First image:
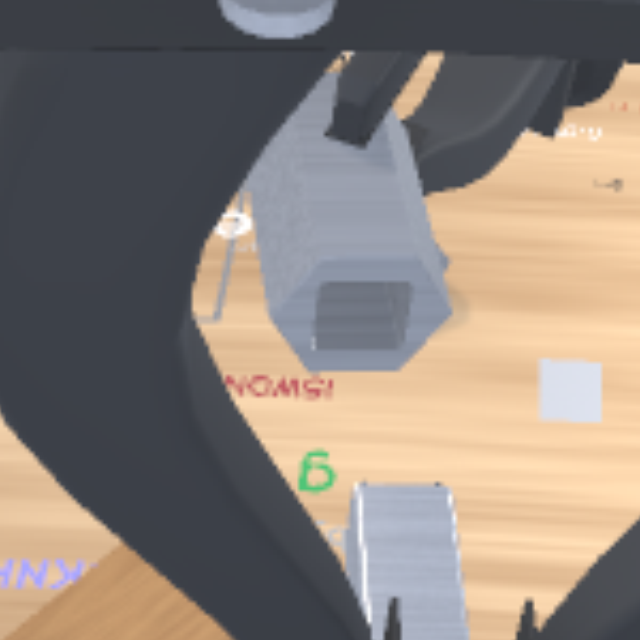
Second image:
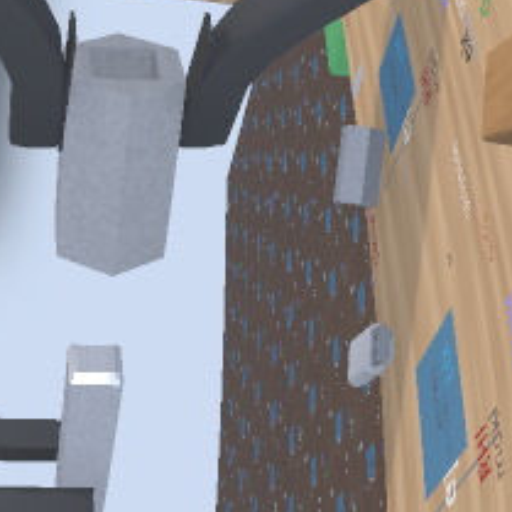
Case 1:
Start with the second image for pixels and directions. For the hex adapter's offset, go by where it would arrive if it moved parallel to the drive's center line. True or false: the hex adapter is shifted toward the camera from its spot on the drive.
False

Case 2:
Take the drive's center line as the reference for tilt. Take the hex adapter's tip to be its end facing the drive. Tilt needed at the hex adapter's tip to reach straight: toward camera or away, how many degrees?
Away, 4°
